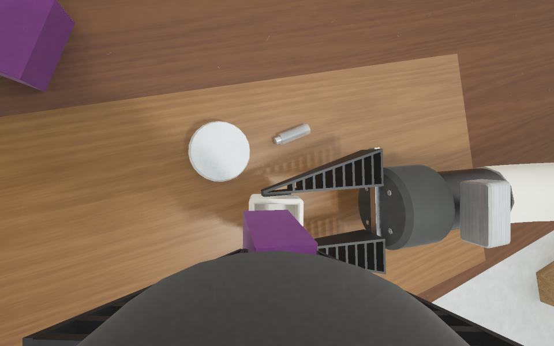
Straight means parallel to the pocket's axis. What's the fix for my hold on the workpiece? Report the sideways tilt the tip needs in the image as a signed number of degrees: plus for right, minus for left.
9°

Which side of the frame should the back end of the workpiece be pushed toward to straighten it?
Left

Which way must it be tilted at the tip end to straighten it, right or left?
right

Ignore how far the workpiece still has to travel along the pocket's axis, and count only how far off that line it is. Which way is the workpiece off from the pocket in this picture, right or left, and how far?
Left, 8.4 mm

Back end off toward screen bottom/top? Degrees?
Toward screen bottom, 6°

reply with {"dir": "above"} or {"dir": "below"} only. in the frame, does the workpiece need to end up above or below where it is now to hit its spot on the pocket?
{"dir": "above"}

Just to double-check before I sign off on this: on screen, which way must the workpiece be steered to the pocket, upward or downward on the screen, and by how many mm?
Upward, 1.4 mm
